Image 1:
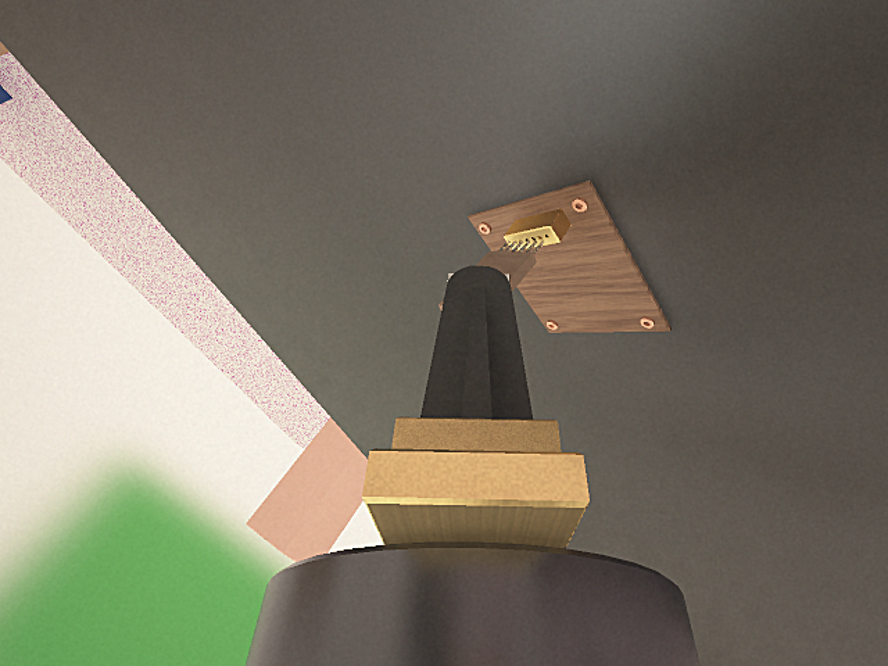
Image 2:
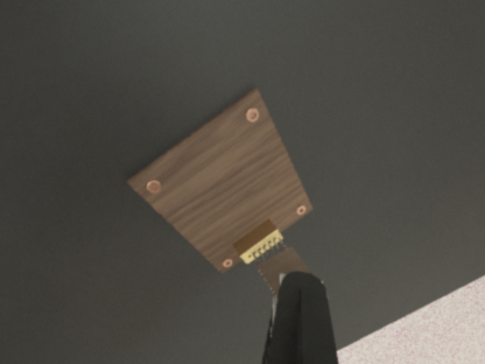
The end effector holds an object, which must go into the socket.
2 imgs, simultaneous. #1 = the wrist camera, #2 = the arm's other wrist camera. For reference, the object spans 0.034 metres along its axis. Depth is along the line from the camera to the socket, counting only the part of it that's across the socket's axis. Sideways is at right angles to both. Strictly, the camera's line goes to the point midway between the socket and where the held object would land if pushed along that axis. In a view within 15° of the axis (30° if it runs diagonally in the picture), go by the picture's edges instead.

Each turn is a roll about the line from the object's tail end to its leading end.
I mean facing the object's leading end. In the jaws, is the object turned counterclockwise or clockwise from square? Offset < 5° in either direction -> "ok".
Clockwise

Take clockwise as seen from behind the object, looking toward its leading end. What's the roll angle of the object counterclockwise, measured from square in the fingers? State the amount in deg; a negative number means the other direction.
26
